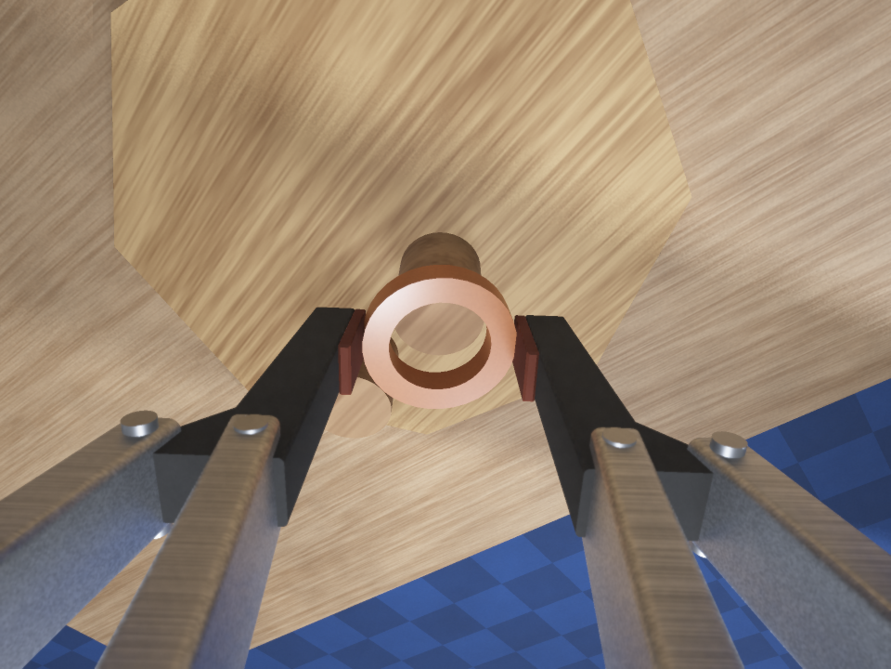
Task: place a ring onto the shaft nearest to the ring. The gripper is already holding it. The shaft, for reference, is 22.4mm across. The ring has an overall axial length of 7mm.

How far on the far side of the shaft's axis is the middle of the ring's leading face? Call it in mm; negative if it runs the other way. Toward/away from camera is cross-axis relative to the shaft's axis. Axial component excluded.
0.2
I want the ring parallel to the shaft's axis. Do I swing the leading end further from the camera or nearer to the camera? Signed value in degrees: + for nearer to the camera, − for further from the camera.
3
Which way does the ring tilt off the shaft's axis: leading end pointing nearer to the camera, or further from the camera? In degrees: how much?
further, 3°
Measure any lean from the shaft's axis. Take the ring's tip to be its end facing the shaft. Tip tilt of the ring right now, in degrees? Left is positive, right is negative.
+6°
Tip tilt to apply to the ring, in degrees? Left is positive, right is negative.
-6°
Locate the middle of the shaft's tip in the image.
[438, 318]
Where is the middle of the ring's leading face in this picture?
[437, 331]
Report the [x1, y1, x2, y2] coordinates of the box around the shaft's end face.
[392, 278, 484, 355]
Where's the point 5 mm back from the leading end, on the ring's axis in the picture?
[439, 343]
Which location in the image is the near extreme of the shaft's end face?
[440, 278]
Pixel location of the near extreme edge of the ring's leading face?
[440, 264]
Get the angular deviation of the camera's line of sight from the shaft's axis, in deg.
33°
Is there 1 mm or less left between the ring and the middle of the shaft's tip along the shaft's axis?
no
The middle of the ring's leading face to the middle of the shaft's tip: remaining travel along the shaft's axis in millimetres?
5.6 mm
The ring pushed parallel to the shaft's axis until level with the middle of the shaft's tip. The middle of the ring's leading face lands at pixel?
[438, 318]
